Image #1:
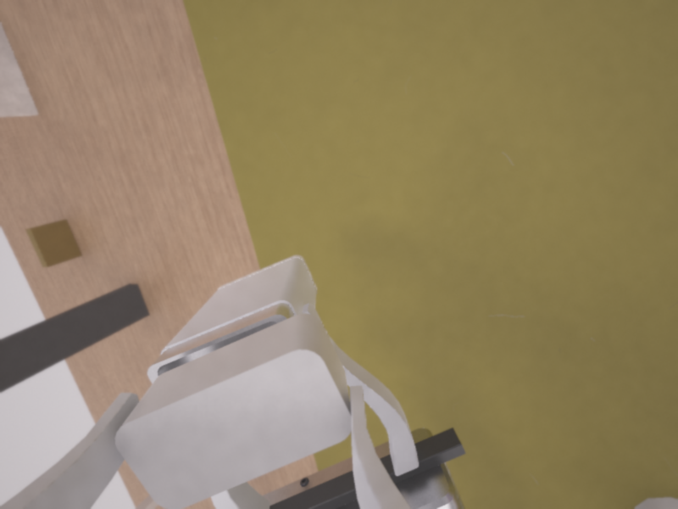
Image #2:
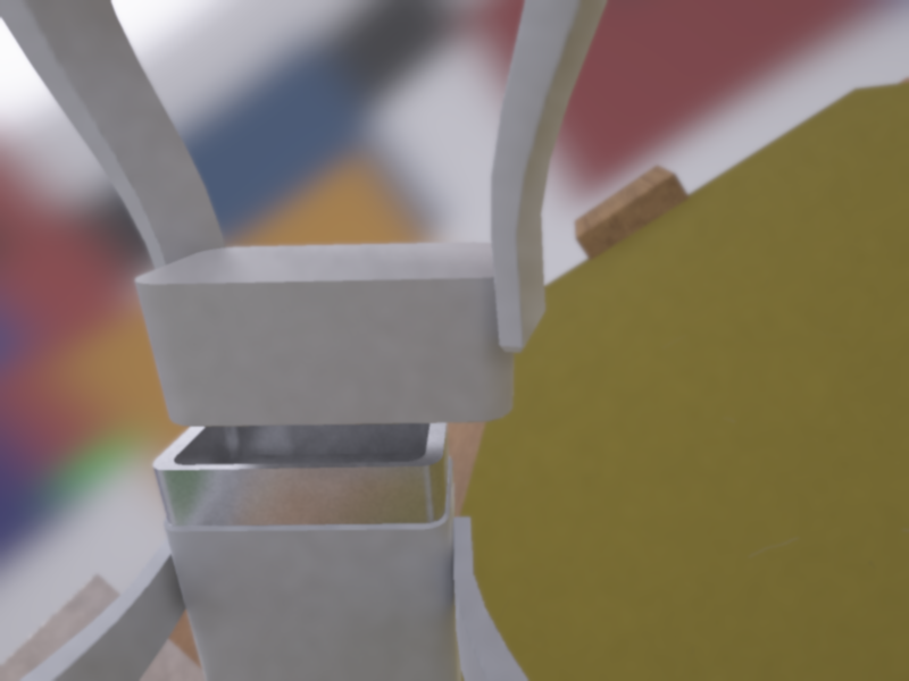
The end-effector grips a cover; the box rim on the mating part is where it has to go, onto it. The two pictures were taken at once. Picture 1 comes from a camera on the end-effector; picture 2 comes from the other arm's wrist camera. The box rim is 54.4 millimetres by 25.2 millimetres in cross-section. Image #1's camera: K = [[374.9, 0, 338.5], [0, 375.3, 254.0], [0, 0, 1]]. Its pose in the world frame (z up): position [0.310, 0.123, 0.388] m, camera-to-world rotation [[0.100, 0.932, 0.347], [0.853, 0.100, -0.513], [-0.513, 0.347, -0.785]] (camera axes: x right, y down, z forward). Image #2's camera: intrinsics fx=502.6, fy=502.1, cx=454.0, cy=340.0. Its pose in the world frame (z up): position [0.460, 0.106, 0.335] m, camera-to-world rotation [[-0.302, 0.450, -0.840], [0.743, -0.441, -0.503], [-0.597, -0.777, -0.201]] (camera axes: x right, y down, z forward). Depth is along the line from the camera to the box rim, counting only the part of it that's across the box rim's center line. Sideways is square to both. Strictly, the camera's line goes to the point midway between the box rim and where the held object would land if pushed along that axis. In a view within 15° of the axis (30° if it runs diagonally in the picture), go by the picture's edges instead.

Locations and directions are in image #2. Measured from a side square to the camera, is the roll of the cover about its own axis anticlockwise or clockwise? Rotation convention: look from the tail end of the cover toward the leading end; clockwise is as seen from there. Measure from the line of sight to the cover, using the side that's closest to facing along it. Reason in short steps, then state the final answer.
Across its leading end, its midline runs from (199, 387) to (508, 382)
Square to the camera, that would run from (184, 404) to (501, 367)
So it's rolled about 14° clockwise
Answer: Clockwise
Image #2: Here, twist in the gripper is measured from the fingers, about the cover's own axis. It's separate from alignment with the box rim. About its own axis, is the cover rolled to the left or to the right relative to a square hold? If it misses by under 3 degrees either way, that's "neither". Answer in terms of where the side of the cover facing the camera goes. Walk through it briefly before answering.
Across its leading end, its midline runs from (199, 387) to (508, 382)
Square in the fingers, that would run from (233, 364) to (501, 410)
So it's rolled about 22° to the right
Answer: Right
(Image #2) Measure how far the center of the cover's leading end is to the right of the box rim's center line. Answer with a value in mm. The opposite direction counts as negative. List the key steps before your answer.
Leading end at (352, 384), box rim at (311, 433)
Gap along the axis ≈ 11.5 mm
Pushed straight on, it lands at (358, 437)
Its miss has a component of 45.9 px to the right
Scale that way ≈ 5.14 px/mm
Offset = 45.9 / 5.14 = 8.9 mm
Answer: 8.9
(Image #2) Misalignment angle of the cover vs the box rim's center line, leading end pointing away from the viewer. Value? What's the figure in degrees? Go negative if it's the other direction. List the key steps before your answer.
If it were straight, the cover would be seen about 67° from end-on
It's seen about 65° from end-on
Its tail end leans 67 - 65 = 2° toward the viewer, so its leading end points away from the viewer
Answer: 2
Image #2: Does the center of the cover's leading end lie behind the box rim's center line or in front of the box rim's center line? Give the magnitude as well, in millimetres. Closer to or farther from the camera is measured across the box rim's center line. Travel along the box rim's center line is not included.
In front, 5.1 mm
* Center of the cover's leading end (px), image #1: (250, 382)
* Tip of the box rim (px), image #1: (228, 370)
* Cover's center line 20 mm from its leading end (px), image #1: (239, 422)
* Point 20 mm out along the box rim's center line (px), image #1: (212, 403)
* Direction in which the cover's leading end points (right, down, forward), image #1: [-0.06, -0.23, 0.97]
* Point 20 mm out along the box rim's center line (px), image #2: (298, 340)
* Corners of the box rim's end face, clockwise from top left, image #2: (143, 470), (211, 407), (447, 403), (441, 466)
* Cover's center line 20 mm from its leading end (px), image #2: (342, 283)
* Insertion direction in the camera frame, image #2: [0.03, 0.95, 0.32]
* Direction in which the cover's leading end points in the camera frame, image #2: [0.02, 0.93, 0.36]
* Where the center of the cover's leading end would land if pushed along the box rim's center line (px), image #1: (256, 364)
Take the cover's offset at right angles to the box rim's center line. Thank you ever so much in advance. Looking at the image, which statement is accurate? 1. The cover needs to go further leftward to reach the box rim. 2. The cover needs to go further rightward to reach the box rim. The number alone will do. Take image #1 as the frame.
1
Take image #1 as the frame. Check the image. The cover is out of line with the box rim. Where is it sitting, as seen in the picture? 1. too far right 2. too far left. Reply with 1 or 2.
1
